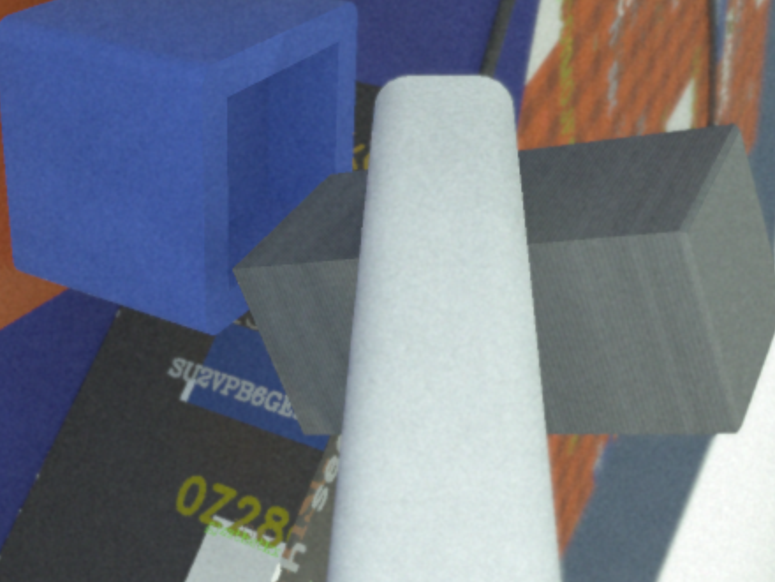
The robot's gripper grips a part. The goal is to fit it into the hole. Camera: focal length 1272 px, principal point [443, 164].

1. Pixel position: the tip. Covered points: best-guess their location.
[313, 300]
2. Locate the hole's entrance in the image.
[285, 162]
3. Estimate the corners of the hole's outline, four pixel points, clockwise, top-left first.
[226, 97], [338, 41], [334, 215], [228, 291]
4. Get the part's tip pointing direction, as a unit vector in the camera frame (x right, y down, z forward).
[-0.86, 0.11, 0.50]
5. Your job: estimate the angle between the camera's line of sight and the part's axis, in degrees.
53
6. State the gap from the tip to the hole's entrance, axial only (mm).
7
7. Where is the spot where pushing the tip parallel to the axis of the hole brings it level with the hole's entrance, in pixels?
[269, 287]
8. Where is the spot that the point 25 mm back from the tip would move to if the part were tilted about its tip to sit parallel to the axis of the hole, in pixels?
[490, 355]
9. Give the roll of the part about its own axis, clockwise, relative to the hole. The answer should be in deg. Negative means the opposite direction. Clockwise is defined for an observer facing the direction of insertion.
-8
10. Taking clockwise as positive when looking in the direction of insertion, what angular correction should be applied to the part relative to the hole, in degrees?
8°
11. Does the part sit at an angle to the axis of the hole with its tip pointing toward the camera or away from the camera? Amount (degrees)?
11° away
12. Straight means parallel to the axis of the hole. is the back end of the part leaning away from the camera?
no
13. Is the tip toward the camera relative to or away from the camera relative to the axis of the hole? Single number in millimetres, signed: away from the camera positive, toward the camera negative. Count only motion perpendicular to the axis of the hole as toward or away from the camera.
+5
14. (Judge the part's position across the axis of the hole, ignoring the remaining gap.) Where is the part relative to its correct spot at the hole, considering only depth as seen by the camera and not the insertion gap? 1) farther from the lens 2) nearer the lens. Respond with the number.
1
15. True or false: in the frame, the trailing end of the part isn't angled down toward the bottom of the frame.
True
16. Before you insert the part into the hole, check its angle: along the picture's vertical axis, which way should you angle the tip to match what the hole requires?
Up
